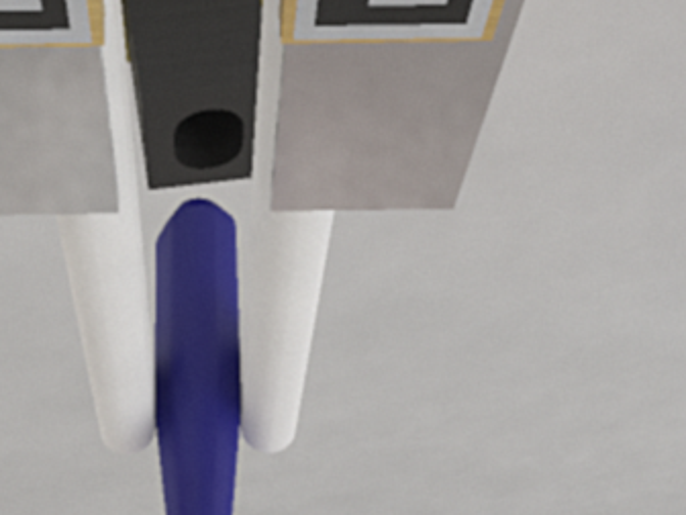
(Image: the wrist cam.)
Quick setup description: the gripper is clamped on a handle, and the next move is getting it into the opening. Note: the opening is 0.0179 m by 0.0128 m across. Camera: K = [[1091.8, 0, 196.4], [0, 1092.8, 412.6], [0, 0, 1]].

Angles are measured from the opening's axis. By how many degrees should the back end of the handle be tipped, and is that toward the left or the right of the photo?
6.7°, toward the right.
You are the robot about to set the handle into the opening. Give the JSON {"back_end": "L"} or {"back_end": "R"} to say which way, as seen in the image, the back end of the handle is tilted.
{"back_end": "L"}
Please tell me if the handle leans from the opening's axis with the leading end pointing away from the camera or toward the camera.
Away
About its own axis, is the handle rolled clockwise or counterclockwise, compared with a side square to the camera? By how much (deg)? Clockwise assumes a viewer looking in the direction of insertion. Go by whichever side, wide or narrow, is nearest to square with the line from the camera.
Clockwise, 21.3°
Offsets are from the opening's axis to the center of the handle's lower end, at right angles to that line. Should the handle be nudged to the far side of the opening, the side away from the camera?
Yes
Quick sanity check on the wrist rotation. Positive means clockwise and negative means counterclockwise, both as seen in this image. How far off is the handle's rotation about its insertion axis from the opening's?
21.3°
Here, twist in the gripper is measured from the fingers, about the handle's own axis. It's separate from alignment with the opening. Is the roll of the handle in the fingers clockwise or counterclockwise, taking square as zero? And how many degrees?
Clockwise, 21.3°
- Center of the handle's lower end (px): x=195, y=215
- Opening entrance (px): x=208, y=140
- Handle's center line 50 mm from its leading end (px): x=199, y=499
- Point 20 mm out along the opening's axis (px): x=225, y=235
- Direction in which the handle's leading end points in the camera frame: [-0.01, -0.90, 0.43]
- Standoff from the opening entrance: 21.7 mm
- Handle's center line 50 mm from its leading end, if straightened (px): x=241, y=504
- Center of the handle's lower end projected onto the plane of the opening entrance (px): x=177, y=108
